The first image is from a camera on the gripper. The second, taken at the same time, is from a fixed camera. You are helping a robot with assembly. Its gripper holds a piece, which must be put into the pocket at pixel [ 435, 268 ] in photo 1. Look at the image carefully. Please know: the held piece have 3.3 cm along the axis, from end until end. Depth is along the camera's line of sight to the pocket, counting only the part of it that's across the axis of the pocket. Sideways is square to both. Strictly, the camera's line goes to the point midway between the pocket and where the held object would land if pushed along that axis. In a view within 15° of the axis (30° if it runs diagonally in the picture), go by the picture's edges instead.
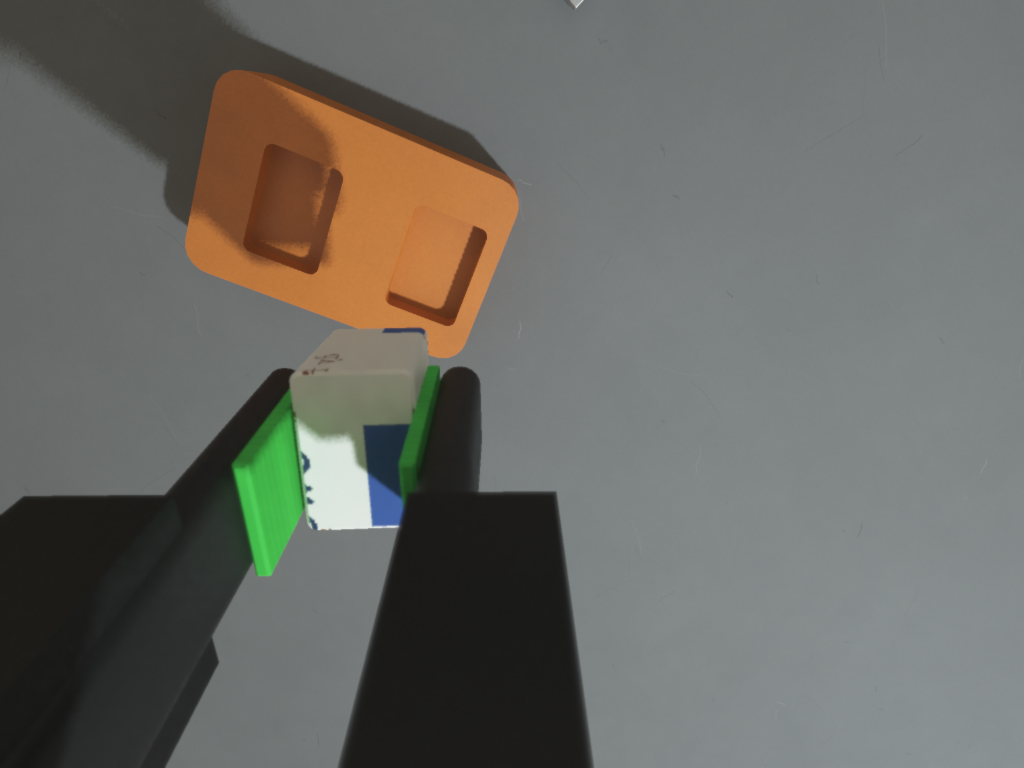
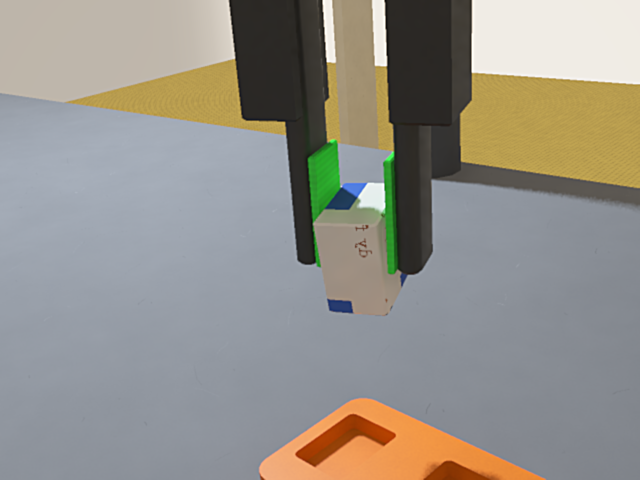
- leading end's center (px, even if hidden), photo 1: [384, 393]
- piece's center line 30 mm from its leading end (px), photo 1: [360, 448]
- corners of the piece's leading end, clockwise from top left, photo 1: [334, 331], [424, 329], [430, 450], [346, 453]
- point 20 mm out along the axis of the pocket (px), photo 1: [427, 286]
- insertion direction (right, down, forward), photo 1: [-0.01, -0.41, 0.91]
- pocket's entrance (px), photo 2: [346, 444]
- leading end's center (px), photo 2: [371, 290]
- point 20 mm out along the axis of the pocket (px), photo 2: [342, 395]
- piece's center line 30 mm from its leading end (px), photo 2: [359, 209]
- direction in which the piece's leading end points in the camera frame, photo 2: [0.15, 0.87, 0.46]
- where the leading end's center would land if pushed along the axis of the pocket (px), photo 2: [377, 422]
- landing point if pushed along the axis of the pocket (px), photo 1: [415, 318]
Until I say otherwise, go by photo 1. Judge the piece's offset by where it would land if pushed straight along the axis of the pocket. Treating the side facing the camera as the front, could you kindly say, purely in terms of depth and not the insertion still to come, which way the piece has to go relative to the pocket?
Toward the front
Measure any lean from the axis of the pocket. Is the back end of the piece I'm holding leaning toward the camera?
Yes.
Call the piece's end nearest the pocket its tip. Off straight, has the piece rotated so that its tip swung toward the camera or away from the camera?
Away from the camera
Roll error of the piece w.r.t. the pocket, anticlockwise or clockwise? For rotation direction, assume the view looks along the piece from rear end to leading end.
anticlockwise
